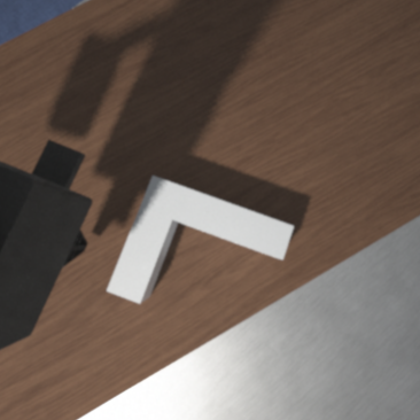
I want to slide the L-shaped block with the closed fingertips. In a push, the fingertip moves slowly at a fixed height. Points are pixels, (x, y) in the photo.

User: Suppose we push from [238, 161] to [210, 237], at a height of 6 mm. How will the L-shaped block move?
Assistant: It slides, and turns clockwise by about 20° (seen from above).
